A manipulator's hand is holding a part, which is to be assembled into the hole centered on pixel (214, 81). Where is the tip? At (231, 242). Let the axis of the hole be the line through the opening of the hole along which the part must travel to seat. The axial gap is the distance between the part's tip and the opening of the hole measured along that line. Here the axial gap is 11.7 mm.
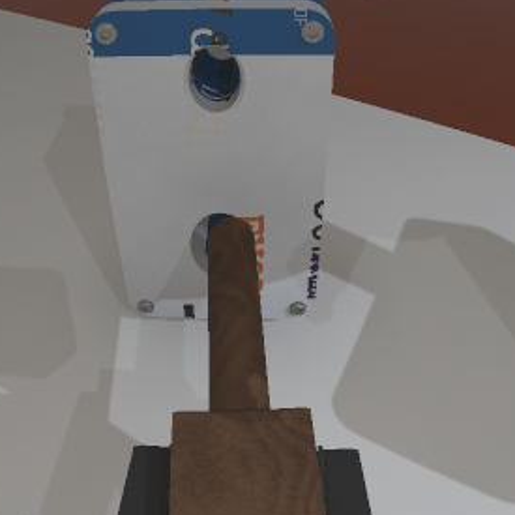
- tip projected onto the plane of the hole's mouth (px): (233, 216)
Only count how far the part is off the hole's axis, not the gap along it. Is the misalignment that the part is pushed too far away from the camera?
Yes
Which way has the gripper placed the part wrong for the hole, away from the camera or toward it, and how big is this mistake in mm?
Away from the camera, 42 mm.
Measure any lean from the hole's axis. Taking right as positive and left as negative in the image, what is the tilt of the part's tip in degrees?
-4°
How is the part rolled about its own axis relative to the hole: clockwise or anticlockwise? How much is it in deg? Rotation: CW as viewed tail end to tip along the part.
1° clockwise
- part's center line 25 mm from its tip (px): (234, 311)
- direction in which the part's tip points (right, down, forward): [-0.06, -0.52, 0.85]
